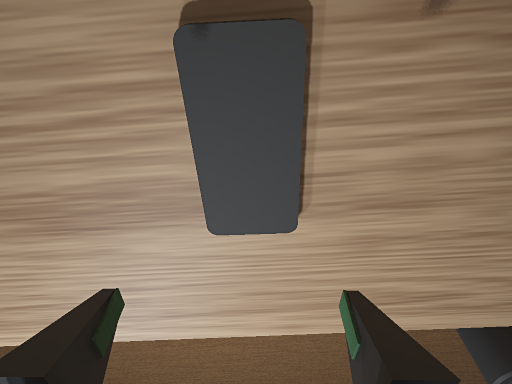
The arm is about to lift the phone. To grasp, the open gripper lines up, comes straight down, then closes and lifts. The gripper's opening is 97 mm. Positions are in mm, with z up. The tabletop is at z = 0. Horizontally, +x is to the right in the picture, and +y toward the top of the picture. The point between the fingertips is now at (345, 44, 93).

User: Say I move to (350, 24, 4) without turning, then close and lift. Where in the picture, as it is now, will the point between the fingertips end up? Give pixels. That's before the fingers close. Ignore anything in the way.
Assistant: (247, 208)

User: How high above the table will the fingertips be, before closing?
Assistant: 4 mm

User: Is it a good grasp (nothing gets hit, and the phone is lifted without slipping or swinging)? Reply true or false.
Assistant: true

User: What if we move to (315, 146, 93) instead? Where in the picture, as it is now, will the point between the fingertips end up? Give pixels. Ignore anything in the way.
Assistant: (92, 43)

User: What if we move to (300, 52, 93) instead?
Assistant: (125, 284)

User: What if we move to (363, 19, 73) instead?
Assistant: (268, 293)

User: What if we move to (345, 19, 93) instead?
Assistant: (233, 328)
